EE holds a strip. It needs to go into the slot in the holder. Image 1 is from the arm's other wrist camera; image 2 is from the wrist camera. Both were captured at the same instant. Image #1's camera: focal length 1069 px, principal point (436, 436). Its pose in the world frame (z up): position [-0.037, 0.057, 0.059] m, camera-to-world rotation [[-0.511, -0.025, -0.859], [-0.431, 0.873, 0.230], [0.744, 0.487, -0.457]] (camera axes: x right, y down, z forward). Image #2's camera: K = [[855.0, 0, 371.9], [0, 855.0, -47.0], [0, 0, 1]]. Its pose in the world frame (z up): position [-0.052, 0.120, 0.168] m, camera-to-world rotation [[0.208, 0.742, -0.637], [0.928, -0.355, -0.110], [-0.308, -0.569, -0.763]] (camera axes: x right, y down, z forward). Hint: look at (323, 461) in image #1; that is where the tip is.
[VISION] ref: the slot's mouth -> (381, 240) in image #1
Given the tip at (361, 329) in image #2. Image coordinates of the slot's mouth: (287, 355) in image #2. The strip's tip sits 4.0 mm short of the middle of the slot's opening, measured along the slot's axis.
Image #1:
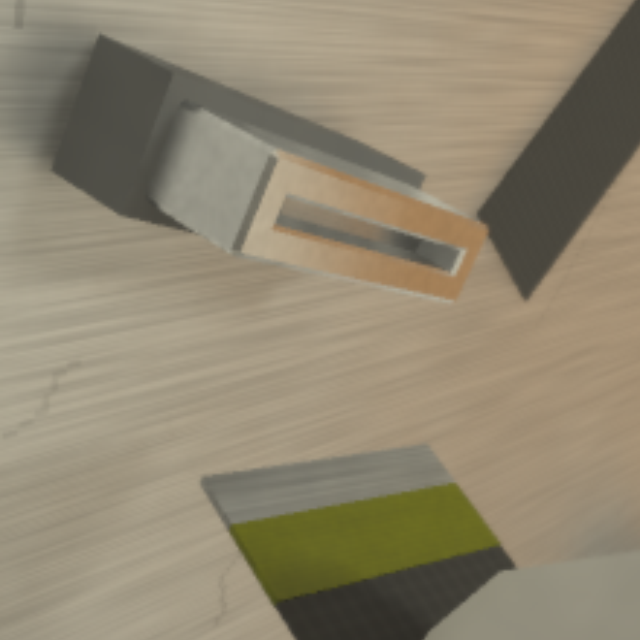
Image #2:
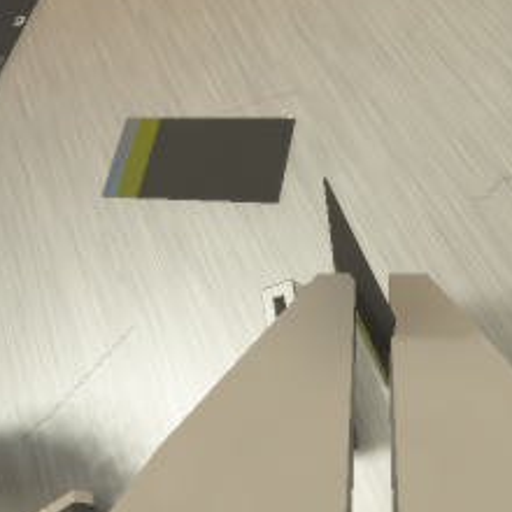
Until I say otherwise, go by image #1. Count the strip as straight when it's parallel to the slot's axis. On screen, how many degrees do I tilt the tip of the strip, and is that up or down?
18°, down
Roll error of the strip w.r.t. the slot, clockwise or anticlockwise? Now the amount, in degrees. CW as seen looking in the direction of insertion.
Anticlockwise, 13 degrees
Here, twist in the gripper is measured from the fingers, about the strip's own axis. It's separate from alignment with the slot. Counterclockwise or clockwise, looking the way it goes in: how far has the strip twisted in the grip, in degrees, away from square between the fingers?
counterclockwise, 27 degrees
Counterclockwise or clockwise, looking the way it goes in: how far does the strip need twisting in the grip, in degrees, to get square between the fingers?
clockwise, 27 degrees
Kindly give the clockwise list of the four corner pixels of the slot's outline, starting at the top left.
(288, 198), (463, 252), (453, 273), (276, 226)
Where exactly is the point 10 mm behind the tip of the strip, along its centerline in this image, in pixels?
(398, 572)
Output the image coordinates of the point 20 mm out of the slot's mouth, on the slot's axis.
(619, 374)
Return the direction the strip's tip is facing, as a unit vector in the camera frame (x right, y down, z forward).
[-0.54, -0.72, 0.43]
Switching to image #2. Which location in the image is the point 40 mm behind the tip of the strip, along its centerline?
(358, 259)
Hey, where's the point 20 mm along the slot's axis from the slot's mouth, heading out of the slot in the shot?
(240, 329)
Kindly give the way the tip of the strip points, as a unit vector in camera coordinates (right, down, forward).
[0.00, 0.59, 0.81]
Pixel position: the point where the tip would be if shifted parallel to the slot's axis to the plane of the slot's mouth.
(368, 335)
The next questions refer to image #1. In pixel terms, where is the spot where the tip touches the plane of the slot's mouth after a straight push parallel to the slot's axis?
(284, 433)
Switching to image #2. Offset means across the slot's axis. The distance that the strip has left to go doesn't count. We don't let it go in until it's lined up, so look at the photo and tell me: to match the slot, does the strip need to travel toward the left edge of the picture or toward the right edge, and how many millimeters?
Toward the left edge, 15.1 mm
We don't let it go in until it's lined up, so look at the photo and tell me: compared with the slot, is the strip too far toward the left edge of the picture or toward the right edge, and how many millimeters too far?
Toward the right edge, 15.1 mm
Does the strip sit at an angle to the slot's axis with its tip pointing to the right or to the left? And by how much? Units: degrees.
Left, 18 degrees
